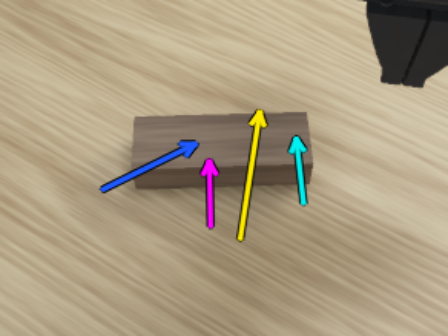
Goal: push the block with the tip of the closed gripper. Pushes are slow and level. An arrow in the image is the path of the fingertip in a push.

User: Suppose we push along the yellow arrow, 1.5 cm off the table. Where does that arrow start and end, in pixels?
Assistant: From (240, 238) to (259, 112)

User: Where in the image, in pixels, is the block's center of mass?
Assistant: (222, 150)

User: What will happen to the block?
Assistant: It slides, and turns counterclockwise by about 45° (seen from above).
